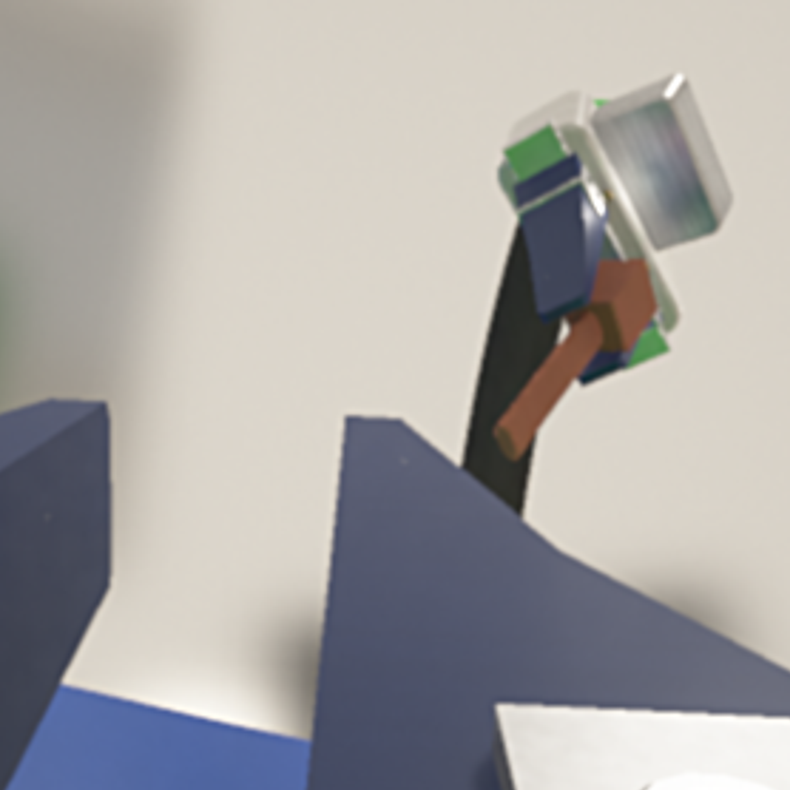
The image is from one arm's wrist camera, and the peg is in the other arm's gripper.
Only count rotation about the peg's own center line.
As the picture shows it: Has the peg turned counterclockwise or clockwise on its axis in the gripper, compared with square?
Clockwise
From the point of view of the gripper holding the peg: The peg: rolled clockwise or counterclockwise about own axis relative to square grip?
Counterclockwise
